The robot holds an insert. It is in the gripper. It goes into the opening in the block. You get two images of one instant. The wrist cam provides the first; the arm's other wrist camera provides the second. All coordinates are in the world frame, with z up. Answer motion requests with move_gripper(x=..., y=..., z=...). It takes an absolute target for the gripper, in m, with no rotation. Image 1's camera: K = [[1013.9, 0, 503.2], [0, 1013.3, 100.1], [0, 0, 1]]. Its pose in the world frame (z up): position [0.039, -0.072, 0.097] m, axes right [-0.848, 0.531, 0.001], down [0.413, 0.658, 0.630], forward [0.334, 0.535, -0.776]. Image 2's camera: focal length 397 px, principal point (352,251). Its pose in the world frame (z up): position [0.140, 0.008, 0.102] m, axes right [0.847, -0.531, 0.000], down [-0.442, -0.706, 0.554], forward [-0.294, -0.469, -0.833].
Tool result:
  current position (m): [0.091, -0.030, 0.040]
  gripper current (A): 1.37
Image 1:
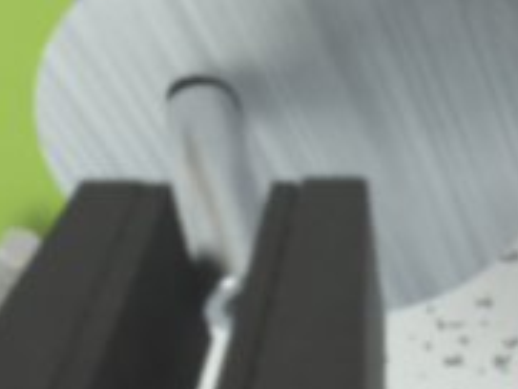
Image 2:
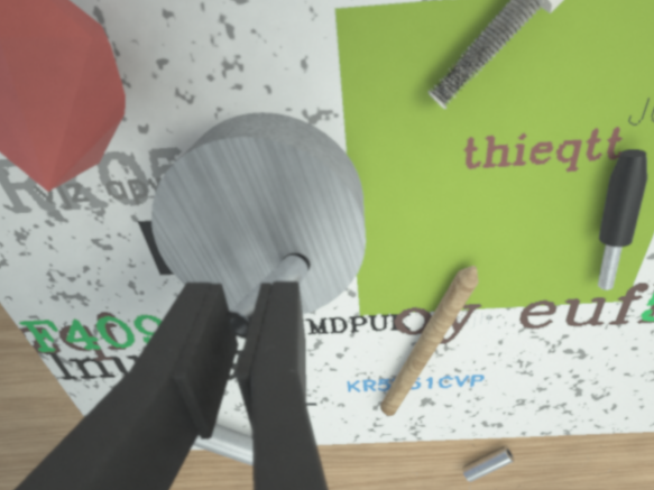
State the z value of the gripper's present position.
0.040
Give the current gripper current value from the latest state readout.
1.37 A
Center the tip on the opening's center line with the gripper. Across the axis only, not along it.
move_gripper(x=0.091, y=-0.030, z=0.040)
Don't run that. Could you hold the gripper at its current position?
move_gripper(x=0.091, y=-0.030, z=0.040)
